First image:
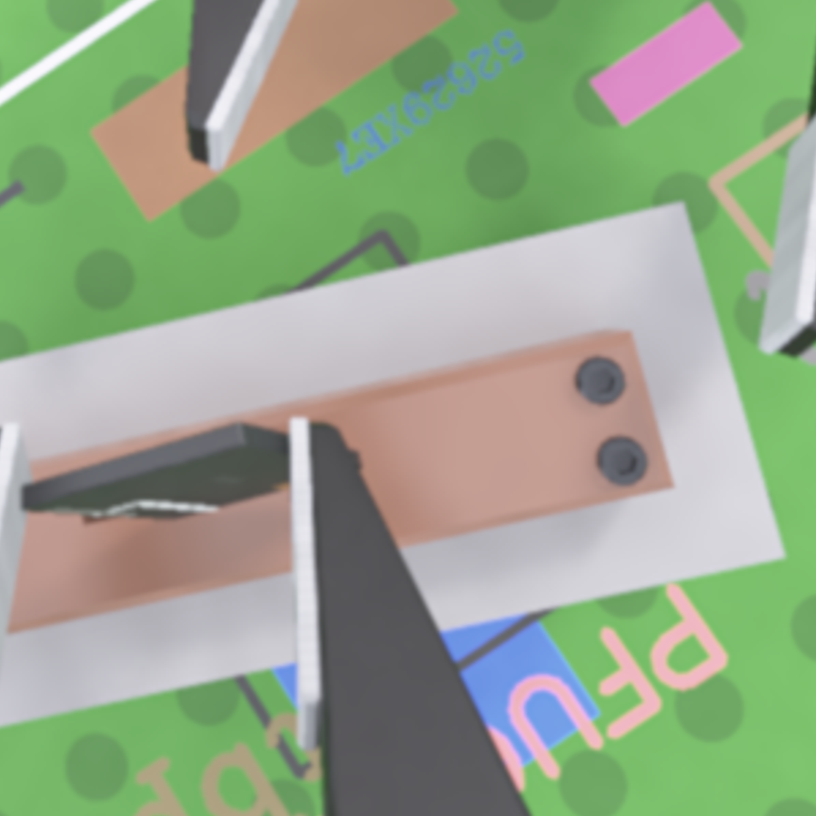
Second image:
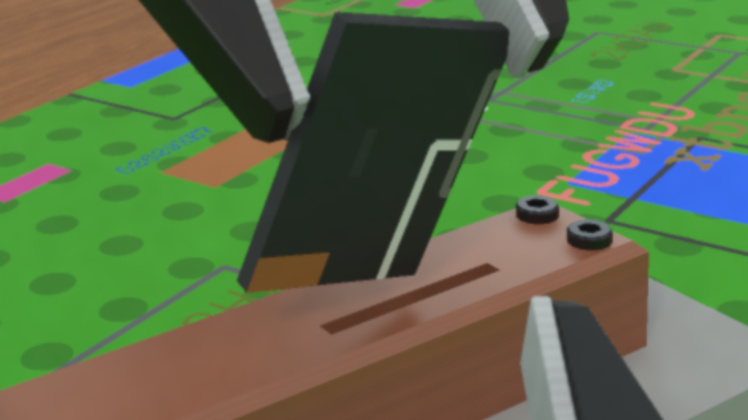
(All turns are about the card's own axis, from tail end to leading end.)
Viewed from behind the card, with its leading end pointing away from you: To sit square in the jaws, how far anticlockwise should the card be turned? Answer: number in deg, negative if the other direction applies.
-11

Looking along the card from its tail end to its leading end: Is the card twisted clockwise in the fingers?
no

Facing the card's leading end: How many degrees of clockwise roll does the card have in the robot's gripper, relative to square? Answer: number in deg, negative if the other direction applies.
11

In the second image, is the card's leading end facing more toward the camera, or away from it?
away
